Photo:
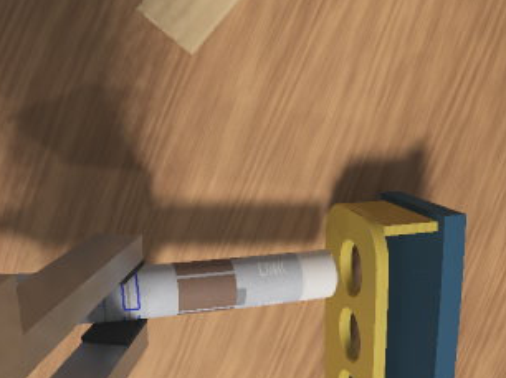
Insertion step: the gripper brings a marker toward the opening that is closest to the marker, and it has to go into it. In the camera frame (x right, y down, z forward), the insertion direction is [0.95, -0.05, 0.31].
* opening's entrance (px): [350, 268]
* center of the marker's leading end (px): [328, 272]
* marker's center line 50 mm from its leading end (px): [173, 289]
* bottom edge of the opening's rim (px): [353, 295]
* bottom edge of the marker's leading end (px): [330, 293]
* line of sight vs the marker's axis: 65.2 degrees
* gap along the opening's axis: 8.3 mm
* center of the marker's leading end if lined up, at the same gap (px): [326, 270]
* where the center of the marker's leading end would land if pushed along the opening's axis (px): [352, 270]
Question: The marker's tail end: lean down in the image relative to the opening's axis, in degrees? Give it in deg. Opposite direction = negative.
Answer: 0.7
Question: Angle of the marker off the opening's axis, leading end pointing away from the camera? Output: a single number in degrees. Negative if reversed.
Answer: 5.7
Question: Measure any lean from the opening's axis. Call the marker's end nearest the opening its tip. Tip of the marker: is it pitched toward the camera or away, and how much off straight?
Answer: Away, 5.7°
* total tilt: 5.7 degrees
